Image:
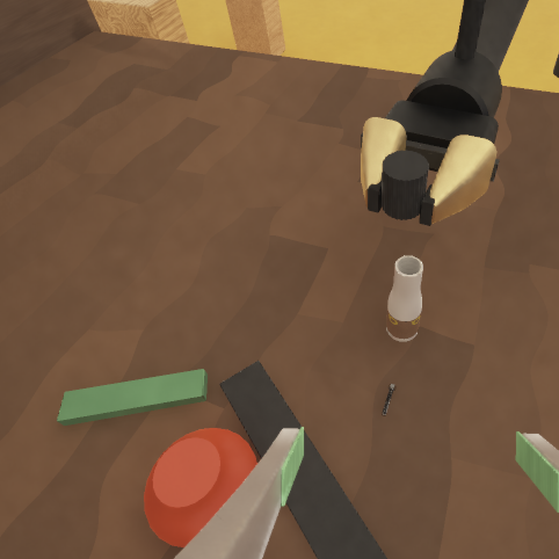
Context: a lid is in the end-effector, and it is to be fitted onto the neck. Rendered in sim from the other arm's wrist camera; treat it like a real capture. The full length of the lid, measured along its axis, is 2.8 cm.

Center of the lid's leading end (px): (402, 204)
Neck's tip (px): (408, 265)
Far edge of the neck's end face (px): (409, 255)
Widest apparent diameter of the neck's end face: 29 px
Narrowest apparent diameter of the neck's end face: 21 px
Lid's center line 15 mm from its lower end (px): (404, 184)
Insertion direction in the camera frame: [0.01, 0.63, 0.78]
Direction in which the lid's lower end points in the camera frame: [0.02, 0.59, 0.81]
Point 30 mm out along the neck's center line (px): (412, 230)
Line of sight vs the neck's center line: 41°
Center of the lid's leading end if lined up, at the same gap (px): (413, 224)
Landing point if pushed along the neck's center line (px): (399, 246)
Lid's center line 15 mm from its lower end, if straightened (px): (404, 183)

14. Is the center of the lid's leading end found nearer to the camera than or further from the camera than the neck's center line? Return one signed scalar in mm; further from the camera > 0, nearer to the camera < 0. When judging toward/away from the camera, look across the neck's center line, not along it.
15.2

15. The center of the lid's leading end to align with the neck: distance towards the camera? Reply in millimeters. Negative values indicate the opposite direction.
15.2

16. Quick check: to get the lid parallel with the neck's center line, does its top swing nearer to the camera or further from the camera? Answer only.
Further

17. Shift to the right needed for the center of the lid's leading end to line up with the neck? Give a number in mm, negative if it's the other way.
6.8
